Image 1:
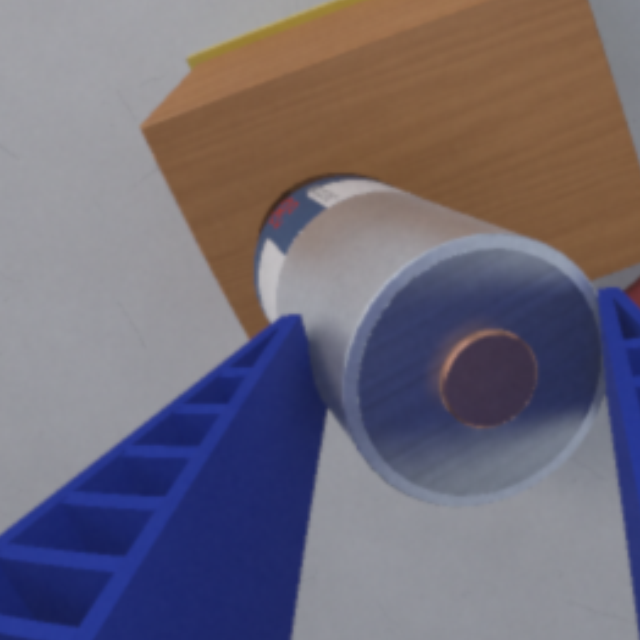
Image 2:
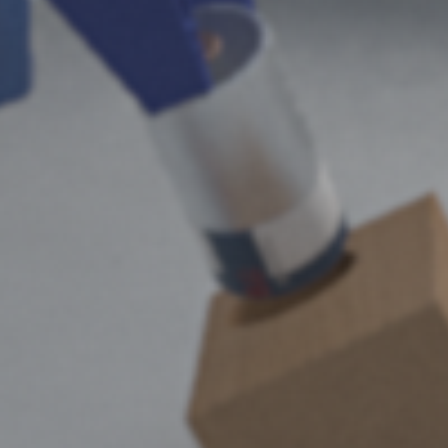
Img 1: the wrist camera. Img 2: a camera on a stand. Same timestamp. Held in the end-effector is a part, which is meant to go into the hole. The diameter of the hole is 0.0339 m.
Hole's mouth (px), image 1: [345, 255]
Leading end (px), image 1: [345, 268]
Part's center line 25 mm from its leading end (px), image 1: [388, 302]
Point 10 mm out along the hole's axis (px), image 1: [341, 281]
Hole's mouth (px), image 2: [291, 288]
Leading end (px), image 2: [280, 249]
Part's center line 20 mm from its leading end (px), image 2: [253, 186]
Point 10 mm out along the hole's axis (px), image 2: [272, 251]
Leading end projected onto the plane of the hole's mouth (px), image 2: [299, 286]
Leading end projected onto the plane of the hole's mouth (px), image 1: [349, 242]
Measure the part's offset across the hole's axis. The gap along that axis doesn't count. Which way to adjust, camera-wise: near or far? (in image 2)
Far.
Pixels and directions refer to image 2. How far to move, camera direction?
2.1 mm away from the camera.
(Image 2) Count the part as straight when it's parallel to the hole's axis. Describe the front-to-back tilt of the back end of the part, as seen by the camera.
Leaning toward the camera
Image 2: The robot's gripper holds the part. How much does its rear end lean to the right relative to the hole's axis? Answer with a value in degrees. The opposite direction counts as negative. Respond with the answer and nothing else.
+3
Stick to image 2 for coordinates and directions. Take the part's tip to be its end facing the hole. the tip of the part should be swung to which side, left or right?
right
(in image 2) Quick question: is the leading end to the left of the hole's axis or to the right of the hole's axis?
Right
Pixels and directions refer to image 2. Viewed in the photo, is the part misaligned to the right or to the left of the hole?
Right
